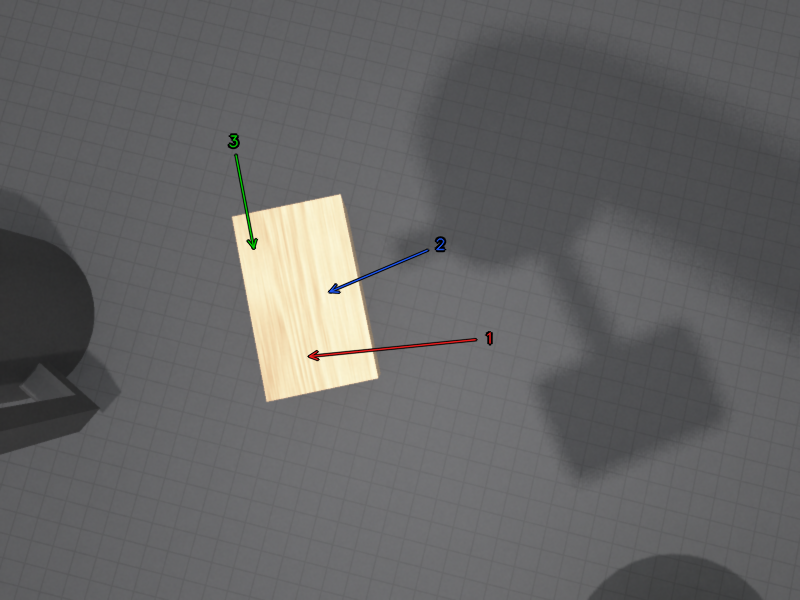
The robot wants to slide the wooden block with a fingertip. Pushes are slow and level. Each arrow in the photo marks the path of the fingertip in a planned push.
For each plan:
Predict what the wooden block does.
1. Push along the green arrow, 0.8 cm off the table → It slides, and turns counterclockwise by about 10° (seen from above).
